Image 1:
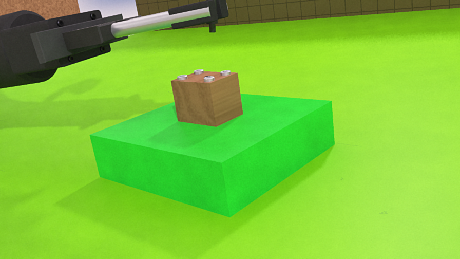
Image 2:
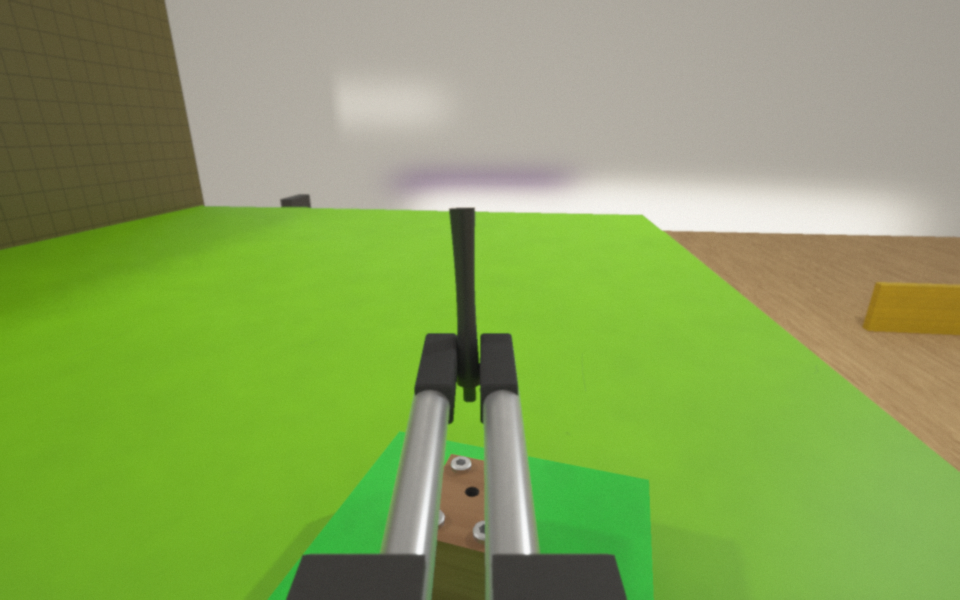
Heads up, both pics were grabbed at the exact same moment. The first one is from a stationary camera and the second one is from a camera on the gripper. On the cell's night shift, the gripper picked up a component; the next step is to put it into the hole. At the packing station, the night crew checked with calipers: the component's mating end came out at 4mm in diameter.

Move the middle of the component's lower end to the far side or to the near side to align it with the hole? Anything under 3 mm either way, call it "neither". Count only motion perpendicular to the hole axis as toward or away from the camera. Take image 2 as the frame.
Near side

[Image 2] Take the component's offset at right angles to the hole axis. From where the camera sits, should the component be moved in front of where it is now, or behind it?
in front

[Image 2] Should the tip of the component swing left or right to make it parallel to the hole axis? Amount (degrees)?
2° left
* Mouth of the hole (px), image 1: (207, 76)
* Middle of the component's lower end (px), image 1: (212, 32)
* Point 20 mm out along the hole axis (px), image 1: (202, 45)
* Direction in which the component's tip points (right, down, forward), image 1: [0.03, 0.95, 0.33]
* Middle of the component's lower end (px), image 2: (469, 399)
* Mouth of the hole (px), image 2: (472, 491)
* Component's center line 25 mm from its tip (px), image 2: (466, 320)
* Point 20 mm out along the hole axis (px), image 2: (471, 436)
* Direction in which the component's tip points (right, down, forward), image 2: [0.03, 0.97, 0.24]
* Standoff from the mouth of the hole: 27.5 mm
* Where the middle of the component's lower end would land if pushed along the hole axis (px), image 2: (470, 474)
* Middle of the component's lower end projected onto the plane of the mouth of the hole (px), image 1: (218, 75)

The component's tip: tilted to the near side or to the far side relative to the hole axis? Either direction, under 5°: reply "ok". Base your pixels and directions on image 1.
ok
